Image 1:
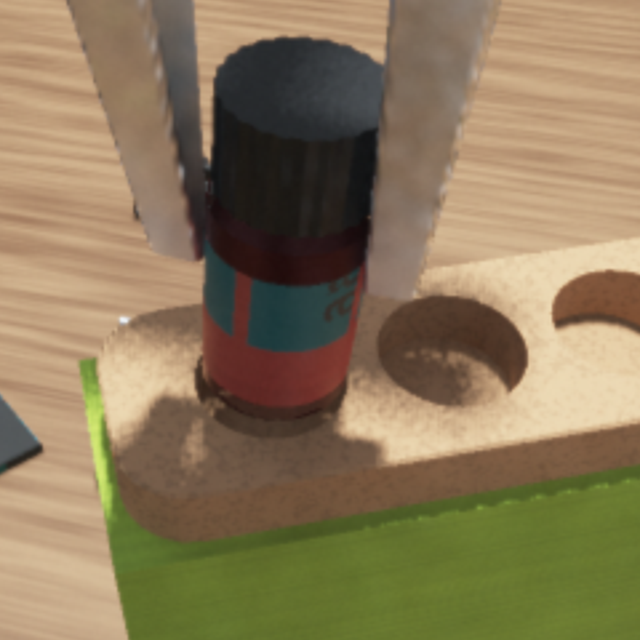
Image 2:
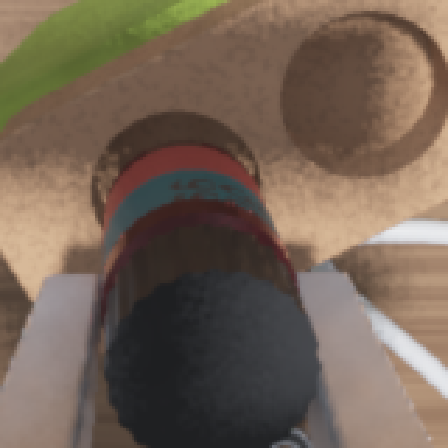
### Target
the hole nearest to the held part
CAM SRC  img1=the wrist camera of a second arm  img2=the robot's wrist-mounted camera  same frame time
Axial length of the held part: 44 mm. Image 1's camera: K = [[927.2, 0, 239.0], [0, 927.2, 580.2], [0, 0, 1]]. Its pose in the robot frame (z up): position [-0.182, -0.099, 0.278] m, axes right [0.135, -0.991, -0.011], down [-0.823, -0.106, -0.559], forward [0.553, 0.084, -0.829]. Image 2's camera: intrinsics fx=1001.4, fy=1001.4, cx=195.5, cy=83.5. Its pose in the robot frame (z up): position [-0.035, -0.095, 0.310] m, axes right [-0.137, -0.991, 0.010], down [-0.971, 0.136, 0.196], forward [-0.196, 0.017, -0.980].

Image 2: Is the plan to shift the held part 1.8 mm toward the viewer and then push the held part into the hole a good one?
Not yet. Tilt the held part's rear end 2 degrees to the left and 3 degrees away from the viewer, pivoting on its leading end. Then make that move, and guide it straight in.
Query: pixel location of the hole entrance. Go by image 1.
(271, 377)
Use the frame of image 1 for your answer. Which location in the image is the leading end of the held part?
(273, 375)
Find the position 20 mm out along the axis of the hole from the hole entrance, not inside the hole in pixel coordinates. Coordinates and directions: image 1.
(276, 276)
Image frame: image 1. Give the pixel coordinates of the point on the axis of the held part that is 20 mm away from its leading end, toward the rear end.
(285, 267)
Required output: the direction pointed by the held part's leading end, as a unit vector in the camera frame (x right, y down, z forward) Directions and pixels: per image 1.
[-0.05, 0.53, 0.85]
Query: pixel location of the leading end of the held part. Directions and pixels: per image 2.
(182, 212)
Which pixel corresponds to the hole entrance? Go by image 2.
(176, 192)
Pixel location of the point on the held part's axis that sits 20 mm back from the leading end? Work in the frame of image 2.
(193, 269)
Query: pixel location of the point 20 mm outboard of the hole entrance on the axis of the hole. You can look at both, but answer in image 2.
(181, 253)
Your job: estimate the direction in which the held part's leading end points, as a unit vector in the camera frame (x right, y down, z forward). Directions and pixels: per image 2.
[-0.08, -0.21, 0.97]
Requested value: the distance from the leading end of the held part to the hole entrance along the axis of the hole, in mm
2.7
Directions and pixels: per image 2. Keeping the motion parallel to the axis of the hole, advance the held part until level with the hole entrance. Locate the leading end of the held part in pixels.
(182, 204)
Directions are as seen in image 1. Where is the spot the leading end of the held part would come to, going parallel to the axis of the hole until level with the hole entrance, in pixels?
(272, 387)
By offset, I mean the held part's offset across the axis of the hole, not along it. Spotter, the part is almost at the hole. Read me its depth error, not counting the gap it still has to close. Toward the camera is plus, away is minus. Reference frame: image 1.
+1.9 mm
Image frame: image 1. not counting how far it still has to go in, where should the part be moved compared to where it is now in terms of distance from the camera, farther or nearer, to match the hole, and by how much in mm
farther, 1.9 mm
